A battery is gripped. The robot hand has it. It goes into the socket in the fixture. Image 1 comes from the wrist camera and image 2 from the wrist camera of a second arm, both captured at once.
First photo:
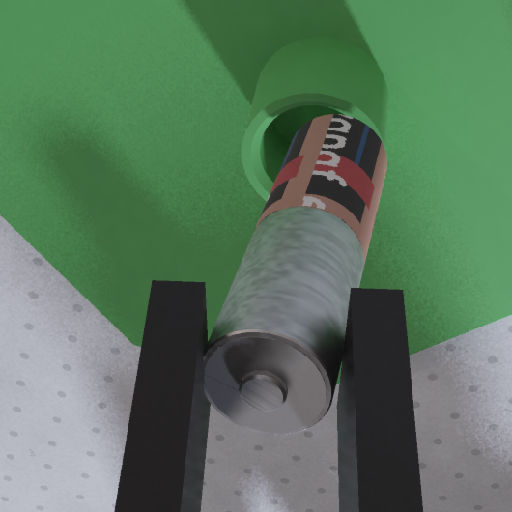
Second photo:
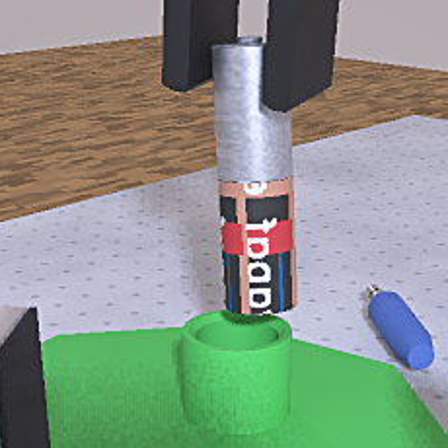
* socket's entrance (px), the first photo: (313, 159)
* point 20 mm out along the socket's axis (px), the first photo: (301, 240)
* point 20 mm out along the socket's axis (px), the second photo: (237, 231)
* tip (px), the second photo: (261, 306)
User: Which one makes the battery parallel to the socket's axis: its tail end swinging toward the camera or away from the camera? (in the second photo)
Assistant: toward
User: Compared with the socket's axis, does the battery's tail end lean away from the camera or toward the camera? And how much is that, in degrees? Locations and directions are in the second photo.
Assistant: away, 6°
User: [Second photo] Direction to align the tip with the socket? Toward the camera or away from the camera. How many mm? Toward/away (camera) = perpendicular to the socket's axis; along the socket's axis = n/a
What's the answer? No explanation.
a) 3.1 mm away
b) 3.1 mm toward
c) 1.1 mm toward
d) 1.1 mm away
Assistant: c
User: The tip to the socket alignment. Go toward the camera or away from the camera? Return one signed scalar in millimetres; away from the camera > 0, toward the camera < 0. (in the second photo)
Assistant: -1.1
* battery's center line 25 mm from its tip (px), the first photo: (307, 254)
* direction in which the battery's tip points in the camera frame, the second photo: [0.04, 0.96, 0.26]
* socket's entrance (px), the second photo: (237, 329)
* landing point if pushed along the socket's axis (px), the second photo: (260, 327)
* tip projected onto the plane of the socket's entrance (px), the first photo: (339, 143)
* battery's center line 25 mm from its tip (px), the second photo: (255, 179)
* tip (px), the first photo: (337, 159)
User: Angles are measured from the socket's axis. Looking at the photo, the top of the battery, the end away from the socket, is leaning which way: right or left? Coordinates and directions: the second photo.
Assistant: left
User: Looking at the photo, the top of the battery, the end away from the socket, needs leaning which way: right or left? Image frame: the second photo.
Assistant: right
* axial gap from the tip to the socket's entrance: 4.4 mm
